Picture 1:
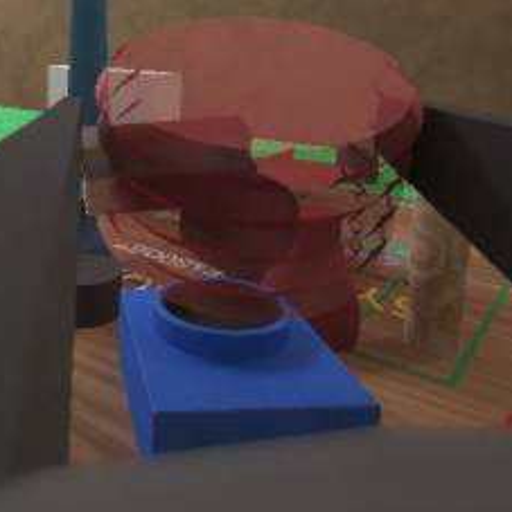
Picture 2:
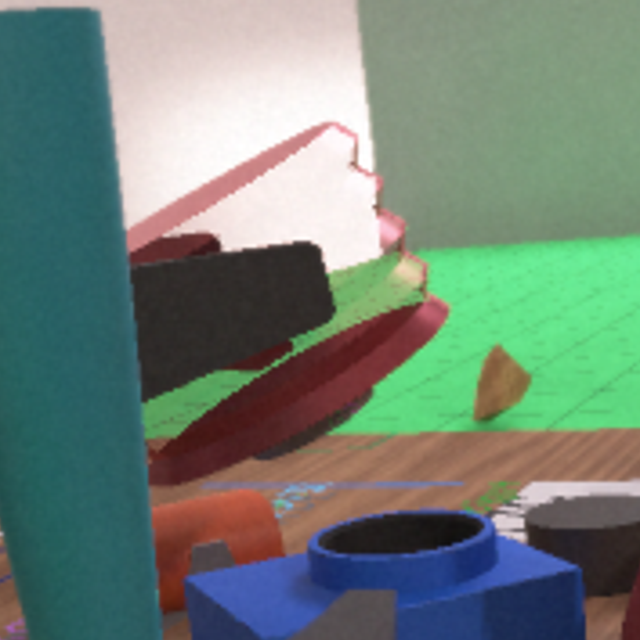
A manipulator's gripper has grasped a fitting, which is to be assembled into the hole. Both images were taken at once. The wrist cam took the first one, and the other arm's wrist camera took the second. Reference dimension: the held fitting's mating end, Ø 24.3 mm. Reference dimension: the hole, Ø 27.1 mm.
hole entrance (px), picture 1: x=221, y=302
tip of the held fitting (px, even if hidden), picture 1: x=235, y=236
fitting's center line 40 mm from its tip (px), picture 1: x=252, y=71
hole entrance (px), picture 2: x=401, y=532
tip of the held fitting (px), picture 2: x=313, y=423
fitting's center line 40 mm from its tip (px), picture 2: x=187, y=206
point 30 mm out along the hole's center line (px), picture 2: x=383, y=359
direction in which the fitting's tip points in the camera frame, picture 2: [0.48, 0.80, 0.37]
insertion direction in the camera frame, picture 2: [0.10, 0.94, 0.32]
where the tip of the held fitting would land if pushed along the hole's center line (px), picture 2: x=328, y=545
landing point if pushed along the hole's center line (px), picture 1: x=231, y=327
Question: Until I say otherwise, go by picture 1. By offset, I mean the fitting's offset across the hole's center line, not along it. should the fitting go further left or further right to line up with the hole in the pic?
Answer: further left
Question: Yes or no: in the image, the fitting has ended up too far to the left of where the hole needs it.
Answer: No
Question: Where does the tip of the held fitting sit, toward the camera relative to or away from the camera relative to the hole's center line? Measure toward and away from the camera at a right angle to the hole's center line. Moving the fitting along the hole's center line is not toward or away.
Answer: toward
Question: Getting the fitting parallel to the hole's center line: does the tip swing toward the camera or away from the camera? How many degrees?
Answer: toward, 23.3 degrees
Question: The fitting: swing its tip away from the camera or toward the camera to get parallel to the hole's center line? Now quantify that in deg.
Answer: toward, 23.3 degrees
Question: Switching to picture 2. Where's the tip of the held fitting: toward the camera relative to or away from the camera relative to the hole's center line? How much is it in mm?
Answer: toward, 3 mm
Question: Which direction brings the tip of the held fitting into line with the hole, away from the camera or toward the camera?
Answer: away
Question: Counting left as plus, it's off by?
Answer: 13 mm
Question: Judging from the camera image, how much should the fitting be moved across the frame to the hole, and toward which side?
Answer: 13 mm toward the right
